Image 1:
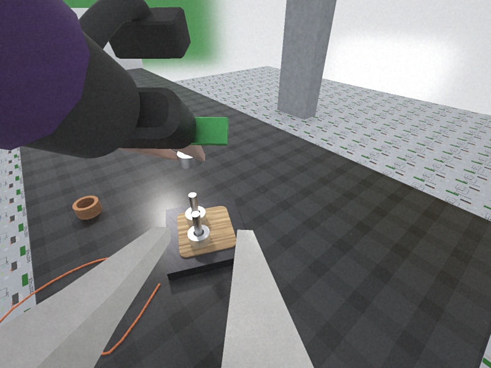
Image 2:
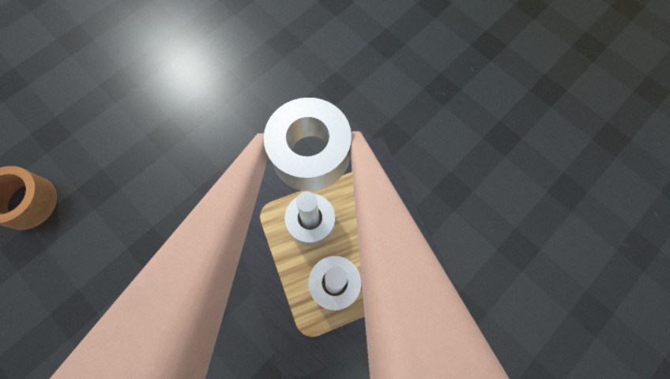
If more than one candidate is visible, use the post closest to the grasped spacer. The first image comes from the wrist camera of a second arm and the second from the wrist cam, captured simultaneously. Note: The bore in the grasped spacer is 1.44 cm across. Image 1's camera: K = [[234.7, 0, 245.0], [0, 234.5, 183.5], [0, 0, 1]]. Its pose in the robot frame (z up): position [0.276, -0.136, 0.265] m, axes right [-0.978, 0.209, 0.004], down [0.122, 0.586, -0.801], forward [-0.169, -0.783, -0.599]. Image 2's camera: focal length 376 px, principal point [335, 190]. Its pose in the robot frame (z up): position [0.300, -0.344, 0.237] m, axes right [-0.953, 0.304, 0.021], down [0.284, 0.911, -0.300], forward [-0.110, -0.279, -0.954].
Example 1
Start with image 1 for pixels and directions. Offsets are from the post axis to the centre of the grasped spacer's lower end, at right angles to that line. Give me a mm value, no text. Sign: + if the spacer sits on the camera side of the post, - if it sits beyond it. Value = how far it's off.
-2.5
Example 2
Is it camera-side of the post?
No.
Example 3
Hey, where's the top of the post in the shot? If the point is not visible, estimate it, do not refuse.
[192, 194]
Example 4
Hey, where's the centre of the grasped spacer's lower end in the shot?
[191, 162]
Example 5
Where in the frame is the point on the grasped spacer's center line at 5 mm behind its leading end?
[190, 159]
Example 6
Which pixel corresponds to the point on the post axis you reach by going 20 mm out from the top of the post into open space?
[190, 183]
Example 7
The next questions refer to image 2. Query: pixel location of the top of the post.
[306, 201]
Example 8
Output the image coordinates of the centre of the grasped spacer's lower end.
[310, 154]
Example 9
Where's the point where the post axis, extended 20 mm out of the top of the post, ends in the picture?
[304, 189]
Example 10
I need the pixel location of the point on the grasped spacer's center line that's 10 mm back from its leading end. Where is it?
[308, 142]
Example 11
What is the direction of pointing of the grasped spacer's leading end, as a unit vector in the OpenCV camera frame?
[0.01, 0.30, 0.95]
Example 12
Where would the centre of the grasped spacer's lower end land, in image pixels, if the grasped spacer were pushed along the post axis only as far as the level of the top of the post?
[314, 193]
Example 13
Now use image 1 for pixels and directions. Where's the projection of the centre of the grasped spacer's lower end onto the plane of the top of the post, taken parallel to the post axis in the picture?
[196, 193]
